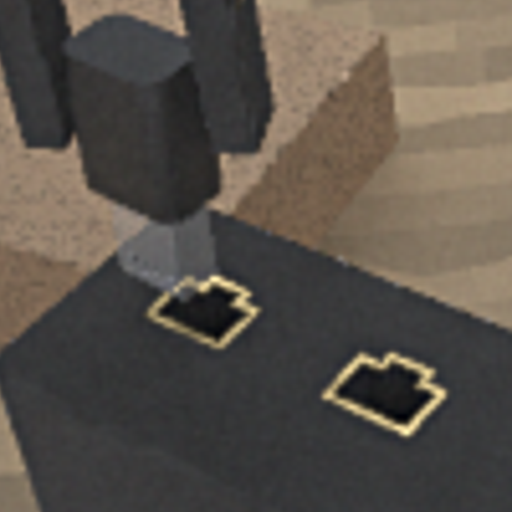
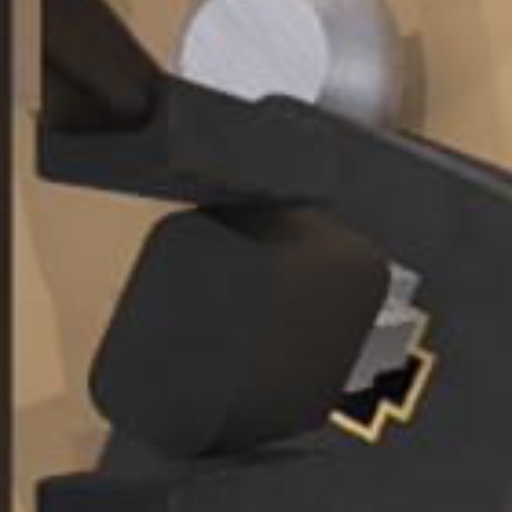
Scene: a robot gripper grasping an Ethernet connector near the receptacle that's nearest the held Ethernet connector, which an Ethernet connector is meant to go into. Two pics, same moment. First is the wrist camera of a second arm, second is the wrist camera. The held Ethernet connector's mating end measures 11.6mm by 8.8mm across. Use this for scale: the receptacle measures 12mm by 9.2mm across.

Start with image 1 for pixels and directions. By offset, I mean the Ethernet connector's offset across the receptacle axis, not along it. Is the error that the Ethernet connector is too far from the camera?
Yes
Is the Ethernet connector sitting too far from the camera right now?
Yes
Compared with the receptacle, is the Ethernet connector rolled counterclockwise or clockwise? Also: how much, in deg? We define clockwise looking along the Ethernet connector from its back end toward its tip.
clockwise, 2°
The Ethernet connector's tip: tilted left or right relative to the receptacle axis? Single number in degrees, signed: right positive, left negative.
-3
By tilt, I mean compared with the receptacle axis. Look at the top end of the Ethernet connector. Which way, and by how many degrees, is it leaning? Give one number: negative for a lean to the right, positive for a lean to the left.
-3°
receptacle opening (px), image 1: (201, 312)
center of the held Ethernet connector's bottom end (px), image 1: (169, 273)
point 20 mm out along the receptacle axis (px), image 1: (176, 200)
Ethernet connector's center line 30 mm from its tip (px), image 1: (138, 93)
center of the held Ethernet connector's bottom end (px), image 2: (366, 316)
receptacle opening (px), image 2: (364, 360)
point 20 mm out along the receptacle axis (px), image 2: (276, 365)
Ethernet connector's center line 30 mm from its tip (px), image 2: (225, 330)
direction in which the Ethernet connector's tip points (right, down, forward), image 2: [0.27, -0.04, 0.96]
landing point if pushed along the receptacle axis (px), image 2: (385, 317)
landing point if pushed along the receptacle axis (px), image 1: (176, 300)
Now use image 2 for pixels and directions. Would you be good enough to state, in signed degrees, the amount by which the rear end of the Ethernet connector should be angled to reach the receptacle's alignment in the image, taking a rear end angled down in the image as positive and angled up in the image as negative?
-2°
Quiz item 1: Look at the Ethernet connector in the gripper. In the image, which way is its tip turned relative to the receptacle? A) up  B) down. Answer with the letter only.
A
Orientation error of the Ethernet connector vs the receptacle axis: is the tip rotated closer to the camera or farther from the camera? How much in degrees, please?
farther, 1°
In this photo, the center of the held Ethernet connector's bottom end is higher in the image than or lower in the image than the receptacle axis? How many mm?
higher, 4 mm
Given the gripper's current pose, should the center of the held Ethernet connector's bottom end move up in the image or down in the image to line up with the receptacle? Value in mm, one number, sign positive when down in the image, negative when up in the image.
4
